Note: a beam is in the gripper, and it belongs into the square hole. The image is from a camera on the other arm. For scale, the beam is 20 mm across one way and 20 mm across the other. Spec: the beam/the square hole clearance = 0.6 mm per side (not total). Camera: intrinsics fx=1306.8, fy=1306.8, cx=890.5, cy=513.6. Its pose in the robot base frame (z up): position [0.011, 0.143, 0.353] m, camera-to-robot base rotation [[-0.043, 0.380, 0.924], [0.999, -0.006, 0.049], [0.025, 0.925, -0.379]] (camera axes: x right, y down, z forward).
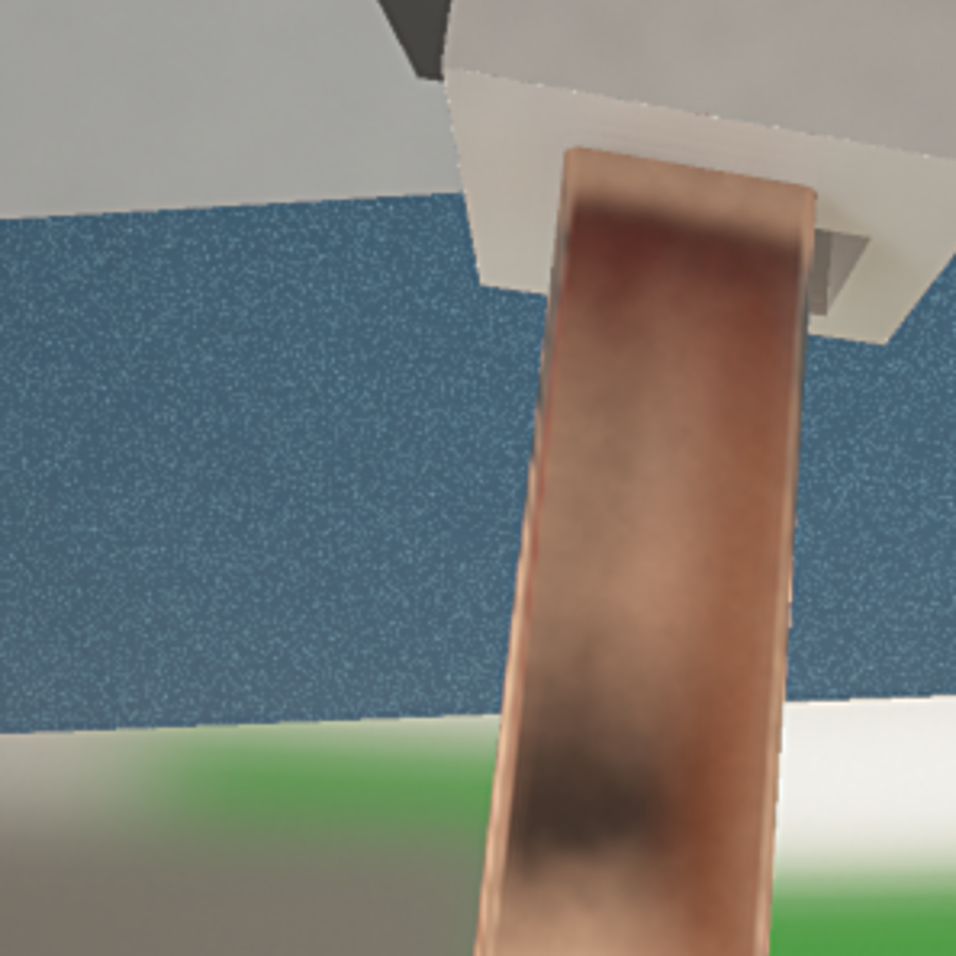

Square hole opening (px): [735, 262]
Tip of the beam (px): [680, 220]
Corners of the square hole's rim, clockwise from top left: [624, 196], [871, 237], [825, 316], [615, 284]
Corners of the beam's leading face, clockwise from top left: [564, 144], [820, 187], [774, 281], [557, 248]
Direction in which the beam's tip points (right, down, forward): [0.05, -0.97, 0.23]
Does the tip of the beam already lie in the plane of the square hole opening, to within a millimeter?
Yes
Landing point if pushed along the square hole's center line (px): [681, 213]
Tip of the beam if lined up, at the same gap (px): [734, 268]
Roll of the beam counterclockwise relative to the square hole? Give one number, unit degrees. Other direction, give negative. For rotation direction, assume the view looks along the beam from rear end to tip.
-1.7
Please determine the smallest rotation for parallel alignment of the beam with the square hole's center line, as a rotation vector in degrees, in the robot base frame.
[1, 2, 0]
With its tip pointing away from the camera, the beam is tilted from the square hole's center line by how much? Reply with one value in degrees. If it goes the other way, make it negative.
1.8
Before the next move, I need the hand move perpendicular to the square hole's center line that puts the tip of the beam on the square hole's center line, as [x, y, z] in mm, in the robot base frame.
[9.9, 3.9, -1.6]
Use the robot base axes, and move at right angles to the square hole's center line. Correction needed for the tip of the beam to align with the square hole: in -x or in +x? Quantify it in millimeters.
+x, 9.9 mm
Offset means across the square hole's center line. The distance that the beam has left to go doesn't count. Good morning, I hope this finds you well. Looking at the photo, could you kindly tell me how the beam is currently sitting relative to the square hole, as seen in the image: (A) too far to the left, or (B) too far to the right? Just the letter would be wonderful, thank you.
A
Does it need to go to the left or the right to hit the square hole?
right
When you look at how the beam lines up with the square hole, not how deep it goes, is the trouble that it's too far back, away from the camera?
No
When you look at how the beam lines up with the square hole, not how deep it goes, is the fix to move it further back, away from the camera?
Yes
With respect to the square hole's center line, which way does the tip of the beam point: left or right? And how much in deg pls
Left, 1.2°
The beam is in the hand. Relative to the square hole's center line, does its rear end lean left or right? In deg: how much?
Right, 1.2°
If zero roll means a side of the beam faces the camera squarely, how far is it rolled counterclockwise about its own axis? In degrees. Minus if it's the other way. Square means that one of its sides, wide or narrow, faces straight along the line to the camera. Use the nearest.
-4.5
